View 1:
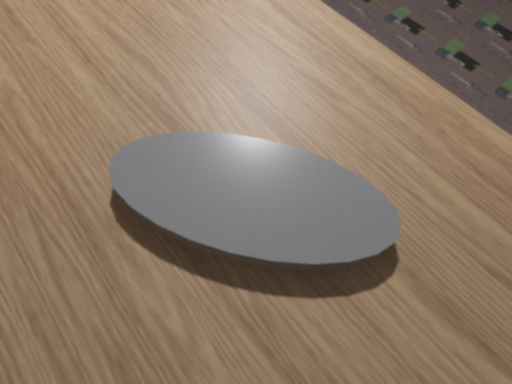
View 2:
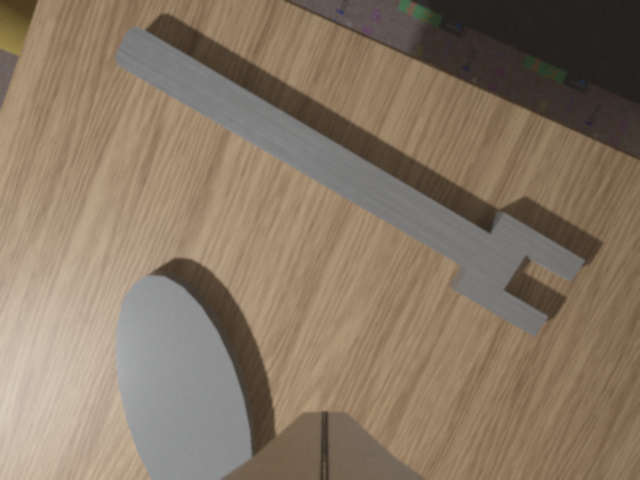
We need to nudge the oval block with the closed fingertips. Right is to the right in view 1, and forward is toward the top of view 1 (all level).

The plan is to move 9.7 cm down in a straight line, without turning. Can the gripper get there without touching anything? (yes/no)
yes
